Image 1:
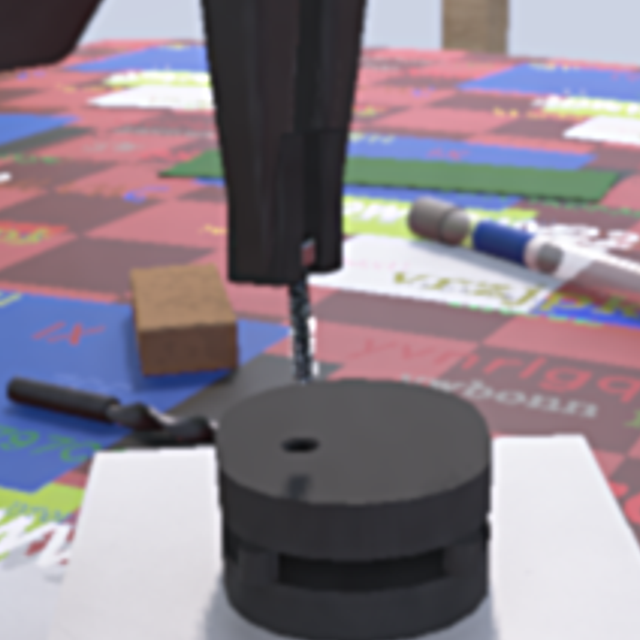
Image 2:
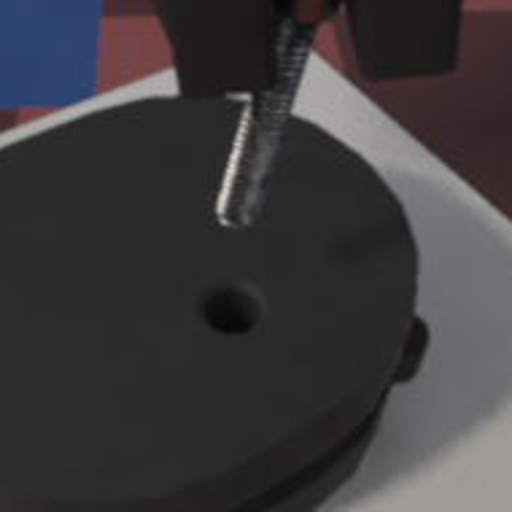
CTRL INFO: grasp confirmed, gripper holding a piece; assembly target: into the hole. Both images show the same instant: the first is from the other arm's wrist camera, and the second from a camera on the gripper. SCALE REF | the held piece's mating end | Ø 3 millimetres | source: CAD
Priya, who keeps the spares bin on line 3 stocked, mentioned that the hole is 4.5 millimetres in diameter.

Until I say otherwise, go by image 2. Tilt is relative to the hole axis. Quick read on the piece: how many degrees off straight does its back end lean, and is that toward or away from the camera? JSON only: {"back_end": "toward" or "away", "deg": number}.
{"back_end": "away", "deg": 5}
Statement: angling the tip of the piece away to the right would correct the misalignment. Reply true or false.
true
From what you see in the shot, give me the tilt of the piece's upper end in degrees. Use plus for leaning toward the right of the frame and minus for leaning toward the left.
11°
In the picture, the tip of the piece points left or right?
left
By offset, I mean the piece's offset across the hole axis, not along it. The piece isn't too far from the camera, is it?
Yes, it is.
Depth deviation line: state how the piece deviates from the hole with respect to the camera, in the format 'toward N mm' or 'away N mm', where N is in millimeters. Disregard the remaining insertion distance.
away 0.9 mm
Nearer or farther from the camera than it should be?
farther
